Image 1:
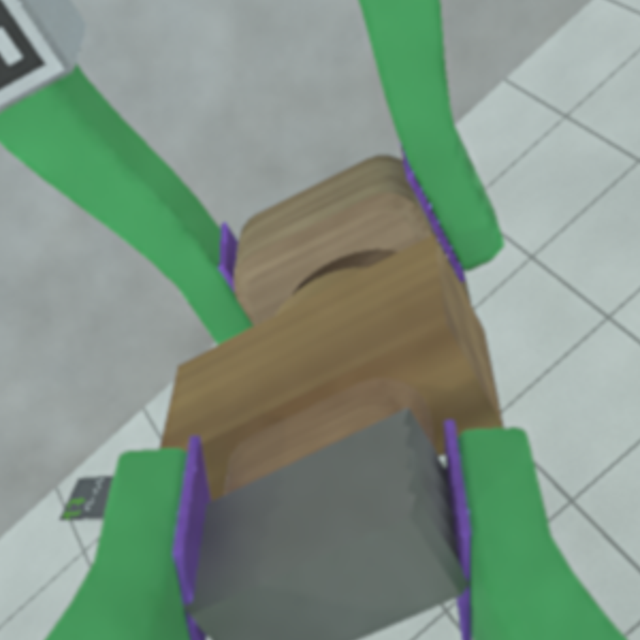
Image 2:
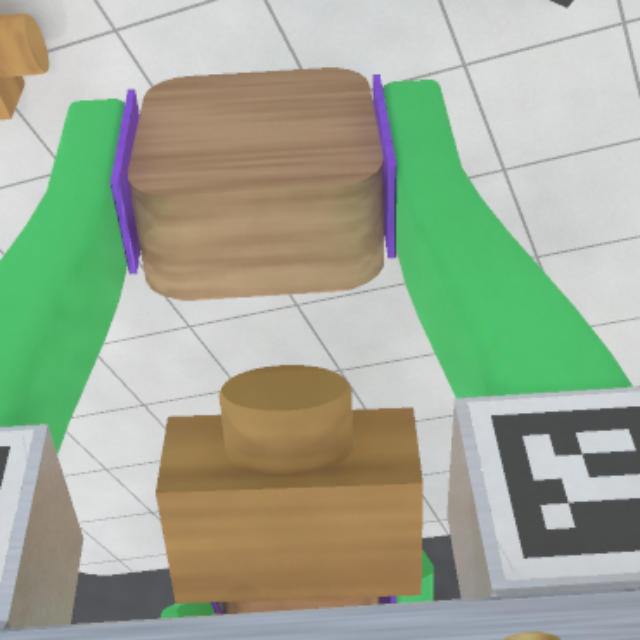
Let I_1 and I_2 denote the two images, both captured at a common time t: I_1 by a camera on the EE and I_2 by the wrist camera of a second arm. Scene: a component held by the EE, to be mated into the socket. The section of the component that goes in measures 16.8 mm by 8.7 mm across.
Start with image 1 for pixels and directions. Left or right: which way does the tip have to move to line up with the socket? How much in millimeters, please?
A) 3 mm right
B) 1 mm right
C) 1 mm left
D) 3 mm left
A

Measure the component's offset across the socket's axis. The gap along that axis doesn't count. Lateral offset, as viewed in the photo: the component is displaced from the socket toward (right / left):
Left

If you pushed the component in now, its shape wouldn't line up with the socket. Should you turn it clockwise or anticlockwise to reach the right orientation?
Turn it clockwise.

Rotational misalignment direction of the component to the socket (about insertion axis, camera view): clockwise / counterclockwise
counterclockwise

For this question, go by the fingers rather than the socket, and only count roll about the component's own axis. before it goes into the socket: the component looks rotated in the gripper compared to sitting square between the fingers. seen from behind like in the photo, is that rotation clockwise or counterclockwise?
counterclockwise

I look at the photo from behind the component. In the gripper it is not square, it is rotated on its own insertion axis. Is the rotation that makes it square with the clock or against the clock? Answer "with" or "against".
with

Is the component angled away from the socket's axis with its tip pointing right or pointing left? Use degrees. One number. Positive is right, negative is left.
0.7

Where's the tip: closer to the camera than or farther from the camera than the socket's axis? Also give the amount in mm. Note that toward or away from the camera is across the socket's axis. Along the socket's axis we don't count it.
6 mm closer

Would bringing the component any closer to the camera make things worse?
Yes

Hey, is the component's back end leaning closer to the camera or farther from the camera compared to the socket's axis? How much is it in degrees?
1.1 deg closer

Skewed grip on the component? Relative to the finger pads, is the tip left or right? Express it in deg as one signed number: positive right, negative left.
0.7

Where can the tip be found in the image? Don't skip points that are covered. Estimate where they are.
(331, 307)

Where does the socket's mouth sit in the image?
(350, 292)

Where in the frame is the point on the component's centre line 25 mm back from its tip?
(329, 409)

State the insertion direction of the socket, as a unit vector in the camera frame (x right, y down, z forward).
[-0.05, -0.61, 0.79]

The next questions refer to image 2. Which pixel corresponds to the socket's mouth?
(272, 252)

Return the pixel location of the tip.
(284, 387)

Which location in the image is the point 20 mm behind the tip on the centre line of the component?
(293, 496)

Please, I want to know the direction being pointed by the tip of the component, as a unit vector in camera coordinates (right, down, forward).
[-0.05, -0.85, -0.52]

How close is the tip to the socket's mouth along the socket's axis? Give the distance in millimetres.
16 mm

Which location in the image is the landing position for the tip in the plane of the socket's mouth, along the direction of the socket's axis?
(276, 285)

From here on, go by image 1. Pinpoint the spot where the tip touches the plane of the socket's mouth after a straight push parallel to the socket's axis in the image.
(331, 251)
